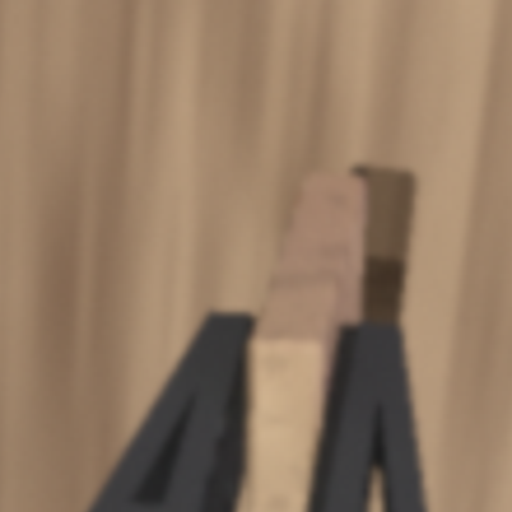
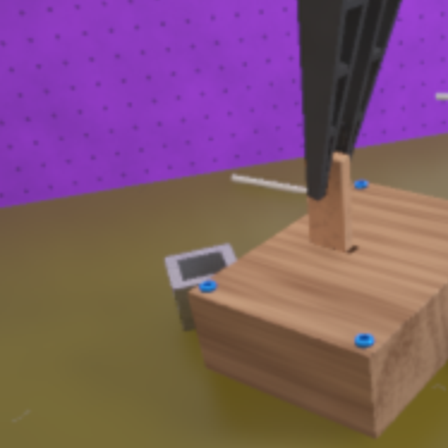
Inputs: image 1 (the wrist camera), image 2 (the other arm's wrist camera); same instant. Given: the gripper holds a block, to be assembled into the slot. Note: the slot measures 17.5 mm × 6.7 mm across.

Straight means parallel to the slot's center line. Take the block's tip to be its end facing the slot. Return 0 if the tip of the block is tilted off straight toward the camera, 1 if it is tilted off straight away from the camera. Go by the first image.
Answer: 0

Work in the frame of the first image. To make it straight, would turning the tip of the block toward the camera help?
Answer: No

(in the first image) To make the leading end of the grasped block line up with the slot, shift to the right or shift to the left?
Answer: Right

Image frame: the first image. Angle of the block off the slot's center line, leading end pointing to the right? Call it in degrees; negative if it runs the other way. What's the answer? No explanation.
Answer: -2
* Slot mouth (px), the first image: (374,251)
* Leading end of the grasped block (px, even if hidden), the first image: (333,252)
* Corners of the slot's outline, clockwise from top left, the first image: (349,163), (418,171), (398,337), (332,328)
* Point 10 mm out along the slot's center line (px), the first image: (363,287)
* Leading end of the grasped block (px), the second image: (331,245)
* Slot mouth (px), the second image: (337,245)
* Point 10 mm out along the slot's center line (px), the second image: (335,223)
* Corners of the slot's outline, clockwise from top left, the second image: (315,244), (325,237), (360,247), (350,254)
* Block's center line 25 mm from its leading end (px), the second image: (328,187)
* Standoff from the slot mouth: 2.1 mm
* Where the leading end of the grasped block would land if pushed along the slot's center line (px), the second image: (331,249)
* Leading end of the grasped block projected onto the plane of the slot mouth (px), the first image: (335,244)

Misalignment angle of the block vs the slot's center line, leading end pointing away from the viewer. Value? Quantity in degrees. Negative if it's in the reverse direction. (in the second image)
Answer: 1
